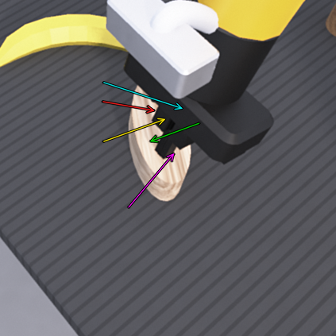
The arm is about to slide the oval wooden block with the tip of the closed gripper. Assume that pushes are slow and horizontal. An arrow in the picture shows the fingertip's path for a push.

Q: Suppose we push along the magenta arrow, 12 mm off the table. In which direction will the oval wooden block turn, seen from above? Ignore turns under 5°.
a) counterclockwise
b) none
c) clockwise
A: a
